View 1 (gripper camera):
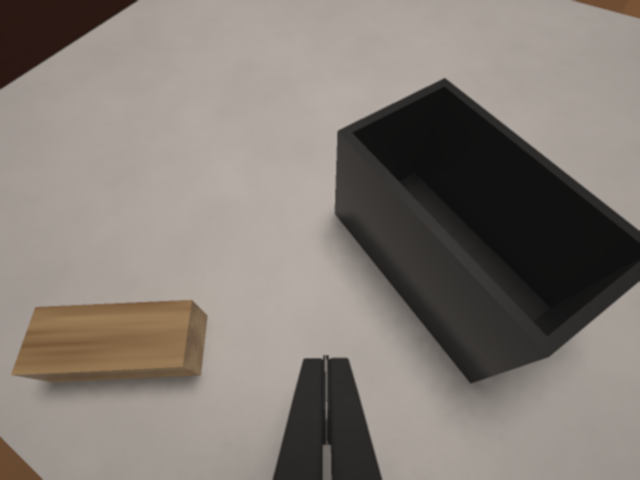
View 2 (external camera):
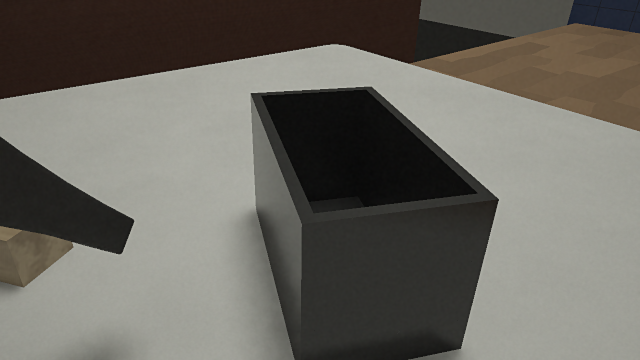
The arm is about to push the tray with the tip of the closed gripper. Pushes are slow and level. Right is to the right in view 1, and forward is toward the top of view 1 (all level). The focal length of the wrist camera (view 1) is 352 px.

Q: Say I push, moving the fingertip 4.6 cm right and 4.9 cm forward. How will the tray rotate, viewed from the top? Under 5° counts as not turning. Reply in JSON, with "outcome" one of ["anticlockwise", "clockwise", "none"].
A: {"outcome": "none"}

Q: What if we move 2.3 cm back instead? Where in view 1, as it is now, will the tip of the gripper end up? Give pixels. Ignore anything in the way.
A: (328, 456)

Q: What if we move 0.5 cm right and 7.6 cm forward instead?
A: (336, 178)

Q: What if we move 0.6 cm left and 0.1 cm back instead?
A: (306, 375)

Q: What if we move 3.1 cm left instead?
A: (227, 370)
